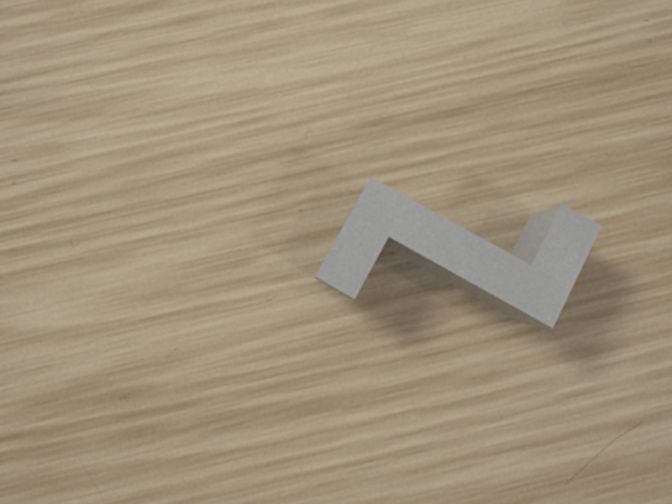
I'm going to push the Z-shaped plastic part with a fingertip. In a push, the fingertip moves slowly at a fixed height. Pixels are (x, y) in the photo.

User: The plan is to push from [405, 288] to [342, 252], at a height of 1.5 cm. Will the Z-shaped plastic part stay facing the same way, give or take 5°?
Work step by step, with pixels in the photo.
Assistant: In the photo, it goes mostly left.
The center of mass is at [449, 253].
The push's line passes below the center of mass.
Pushing left, below the center of mass, turns it clockwise.
Answer: No
